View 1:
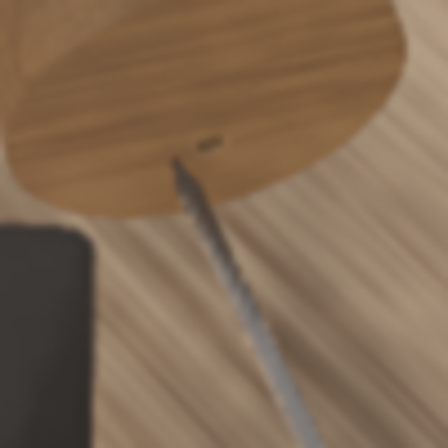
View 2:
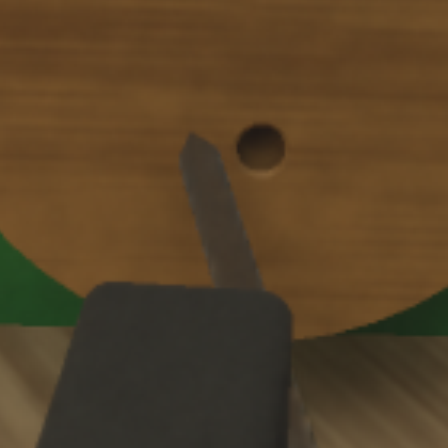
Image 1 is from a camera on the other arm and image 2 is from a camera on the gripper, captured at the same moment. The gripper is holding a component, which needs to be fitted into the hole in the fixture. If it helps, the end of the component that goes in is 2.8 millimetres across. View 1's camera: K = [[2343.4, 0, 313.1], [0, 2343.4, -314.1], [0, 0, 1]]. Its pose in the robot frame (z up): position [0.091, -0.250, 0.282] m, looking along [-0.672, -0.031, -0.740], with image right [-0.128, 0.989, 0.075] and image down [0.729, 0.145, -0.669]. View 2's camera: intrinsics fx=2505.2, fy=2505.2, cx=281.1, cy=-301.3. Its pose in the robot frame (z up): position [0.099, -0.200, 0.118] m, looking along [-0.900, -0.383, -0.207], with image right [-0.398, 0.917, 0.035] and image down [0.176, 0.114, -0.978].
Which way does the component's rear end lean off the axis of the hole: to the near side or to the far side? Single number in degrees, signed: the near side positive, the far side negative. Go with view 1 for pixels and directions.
-3
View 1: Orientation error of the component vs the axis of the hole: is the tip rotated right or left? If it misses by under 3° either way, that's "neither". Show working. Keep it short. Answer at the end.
Tip at (173, 157)
30 mm back along its center line: (287, 397)
If it were straight, that would be at (248, 407)
The difference has a component of 40.6 px right
At about 9.83 px/mm, that's 40.6 / 9.83 = 4.1 mm
Its rear end leans asin(4.1 / 30) = 8° that way, so its tip points left
So: Left
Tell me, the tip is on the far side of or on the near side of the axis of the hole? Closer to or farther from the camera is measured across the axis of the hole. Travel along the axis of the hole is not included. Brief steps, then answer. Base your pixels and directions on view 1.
View 1: tip at (173, 157), hole at (211, 146)
View 2: tip at (191, 135), hole at (261, 150)
Let g be the gap along the axis, d the offset away from view 1's camera, and s the offset to the right in view 1
s ≈ -4.3 mm
In view 1 it looks 0.0 mm out along the axis: 0.87 g + 0.49 d = 0.0
In view 2 it looks -1.1 mm out along the axis: 0.38 g + 0.92 d - 0.13 s = -1.1
Solving: g = 1.3 mm, d = -2.3 mm
So: Near side
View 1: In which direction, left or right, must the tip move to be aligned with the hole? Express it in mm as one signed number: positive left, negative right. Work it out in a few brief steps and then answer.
Tip at (173, 157), hole at (211, 146)
Gap along the axis ≈ 1.2 mm
Pushed straight in, it lands at (170, 148)
Its miss has a component of 39.1 px left
Scale that way ≈ 9.08 px/mm
Offset = 39.1 / 9.08 = 4.3 mm
So: -4.3
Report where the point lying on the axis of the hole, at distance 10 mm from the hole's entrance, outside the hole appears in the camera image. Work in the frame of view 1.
(235, 223)
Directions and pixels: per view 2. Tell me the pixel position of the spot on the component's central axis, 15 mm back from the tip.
(222, 233)
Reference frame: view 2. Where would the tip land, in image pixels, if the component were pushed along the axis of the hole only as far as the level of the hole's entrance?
(192, 128)
